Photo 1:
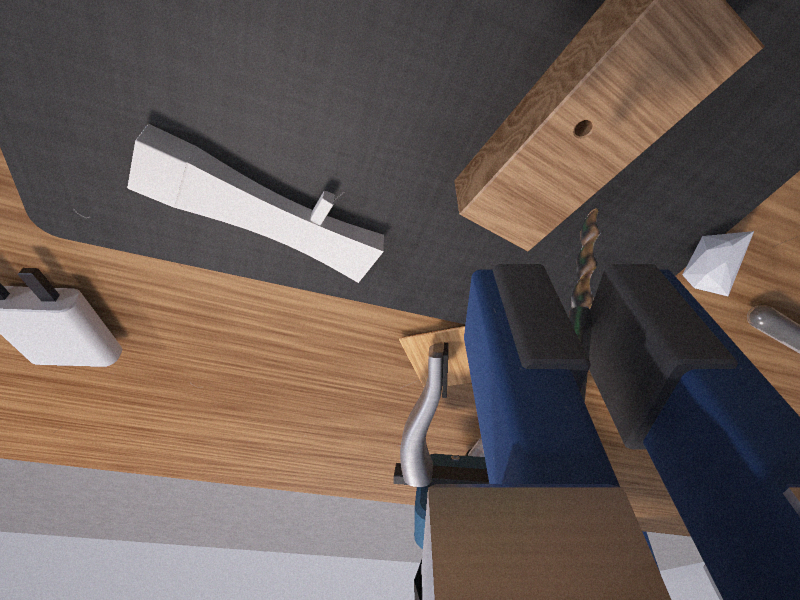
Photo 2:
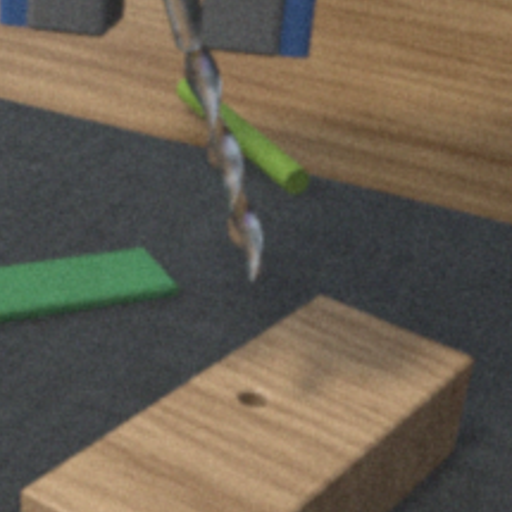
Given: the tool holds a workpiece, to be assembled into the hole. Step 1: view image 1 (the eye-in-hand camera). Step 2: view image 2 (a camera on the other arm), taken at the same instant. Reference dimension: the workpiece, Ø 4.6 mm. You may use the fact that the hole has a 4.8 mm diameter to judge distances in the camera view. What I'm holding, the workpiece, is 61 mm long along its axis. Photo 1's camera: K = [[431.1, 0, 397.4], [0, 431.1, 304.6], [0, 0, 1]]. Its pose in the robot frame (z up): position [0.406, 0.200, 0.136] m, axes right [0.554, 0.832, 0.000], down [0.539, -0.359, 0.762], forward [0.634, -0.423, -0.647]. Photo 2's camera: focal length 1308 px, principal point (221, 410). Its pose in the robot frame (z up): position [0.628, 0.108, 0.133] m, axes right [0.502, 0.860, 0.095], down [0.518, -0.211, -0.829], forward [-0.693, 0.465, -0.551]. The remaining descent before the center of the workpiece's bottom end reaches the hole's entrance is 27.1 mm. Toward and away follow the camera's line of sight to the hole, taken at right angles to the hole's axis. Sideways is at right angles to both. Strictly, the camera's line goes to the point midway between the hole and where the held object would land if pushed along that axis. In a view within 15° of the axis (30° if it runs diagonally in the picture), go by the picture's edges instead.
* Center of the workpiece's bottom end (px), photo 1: (592, 215)
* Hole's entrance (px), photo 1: (583, 129)
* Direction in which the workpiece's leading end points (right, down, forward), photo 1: [0.34, -0.73, 0.60]
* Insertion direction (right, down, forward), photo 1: [0.00, -0.76, 0.65]
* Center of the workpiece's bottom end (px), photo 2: (255, 271)
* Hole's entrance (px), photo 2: (253, 397)
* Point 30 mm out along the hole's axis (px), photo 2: (275, 227)
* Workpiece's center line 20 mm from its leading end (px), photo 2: (220, 142)
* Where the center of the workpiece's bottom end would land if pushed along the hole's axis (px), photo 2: (236, 427)
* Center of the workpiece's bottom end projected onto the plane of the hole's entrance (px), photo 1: (565, 158)
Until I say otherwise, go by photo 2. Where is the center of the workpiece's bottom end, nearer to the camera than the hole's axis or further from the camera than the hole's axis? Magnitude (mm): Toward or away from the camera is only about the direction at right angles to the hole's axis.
9 mm nearer
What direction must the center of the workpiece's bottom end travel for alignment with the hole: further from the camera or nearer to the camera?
Further
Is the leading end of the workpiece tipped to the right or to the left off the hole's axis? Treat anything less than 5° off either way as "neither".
Right
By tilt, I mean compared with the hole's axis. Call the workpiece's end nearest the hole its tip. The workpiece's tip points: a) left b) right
b
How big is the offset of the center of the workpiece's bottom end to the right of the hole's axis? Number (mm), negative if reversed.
-2
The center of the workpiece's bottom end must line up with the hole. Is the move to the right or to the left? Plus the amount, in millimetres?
2 mm right
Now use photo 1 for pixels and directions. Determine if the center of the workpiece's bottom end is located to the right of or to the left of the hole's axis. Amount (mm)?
7 mm left
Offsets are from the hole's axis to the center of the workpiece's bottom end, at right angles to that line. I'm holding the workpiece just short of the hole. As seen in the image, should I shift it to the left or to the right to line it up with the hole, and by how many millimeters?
To the right, 7 mm
